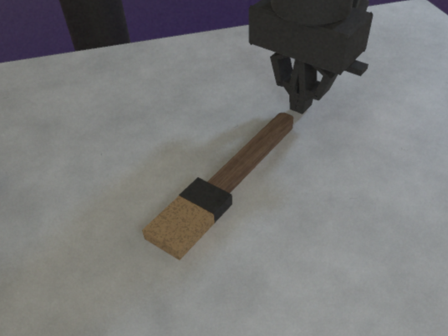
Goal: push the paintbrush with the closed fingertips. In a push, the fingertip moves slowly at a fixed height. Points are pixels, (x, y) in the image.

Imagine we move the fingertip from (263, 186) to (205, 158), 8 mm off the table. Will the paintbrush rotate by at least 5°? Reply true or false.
true

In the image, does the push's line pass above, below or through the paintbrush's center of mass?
Above it

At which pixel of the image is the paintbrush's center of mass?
(222, 183)

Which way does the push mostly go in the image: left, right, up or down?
left
